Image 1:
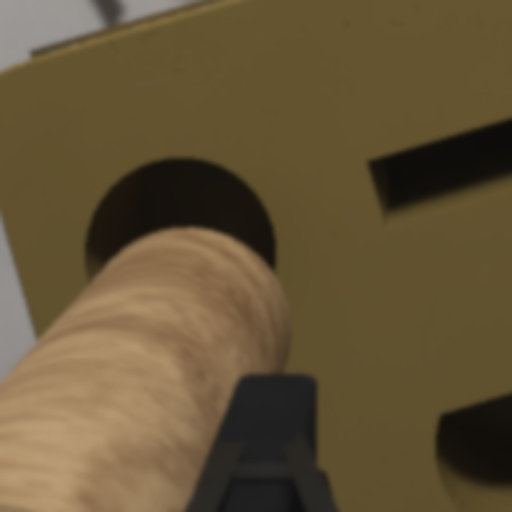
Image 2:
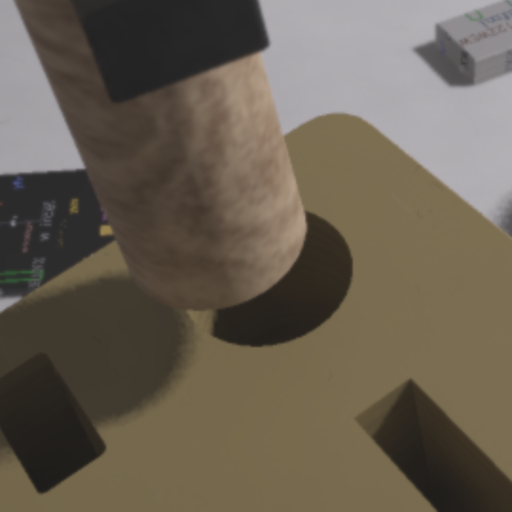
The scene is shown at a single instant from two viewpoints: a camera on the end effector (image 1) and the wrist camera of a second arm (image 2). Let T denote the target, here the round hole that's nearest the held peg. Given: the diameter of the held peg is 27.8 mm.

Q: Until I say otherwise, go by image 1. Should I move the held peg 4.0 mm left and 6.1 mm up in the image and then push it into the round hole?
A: Yes. It's already straight, so go ahead.
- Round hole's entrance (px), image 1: (180, 253)
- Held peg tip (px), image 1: (187, 332)
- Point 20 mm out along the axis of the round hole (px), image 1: (152, 293)
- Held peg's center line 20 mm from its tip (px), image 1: (153, 391)
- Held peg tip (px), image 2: (214, 235)
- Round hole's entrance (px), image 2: (265, 273)
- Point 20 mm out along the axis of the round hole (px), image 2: (240, 190)
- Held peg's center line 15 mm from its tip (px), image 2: (190, 166)
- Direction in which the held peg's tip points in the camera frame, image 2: [0.26, 0.75, 0.61]
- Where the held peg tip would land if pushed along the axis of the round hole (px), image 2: (237, 304)
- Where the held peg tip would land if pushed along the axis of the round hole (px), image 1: (207, 294)
